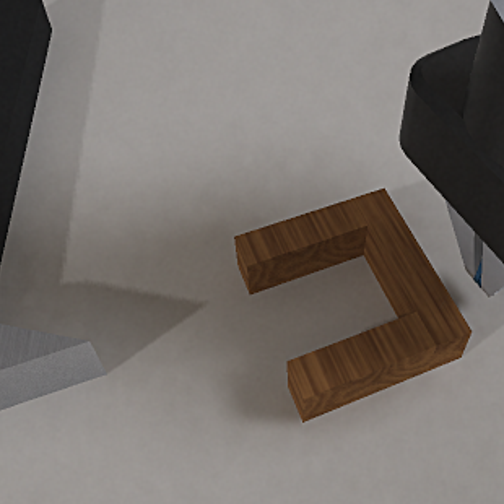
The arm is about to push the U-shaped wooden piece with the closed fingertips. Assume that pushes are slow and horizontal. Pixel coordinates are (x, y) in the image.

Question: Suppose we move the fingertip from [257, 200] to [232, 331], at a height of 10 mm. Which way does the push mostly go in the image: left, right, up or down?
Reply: down

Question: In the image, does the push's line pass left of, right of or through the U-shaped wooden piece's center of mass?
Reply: Left of it

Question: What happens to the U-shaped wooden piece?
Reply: It slides, and turns counterclockwise by about 40° (seen from above).
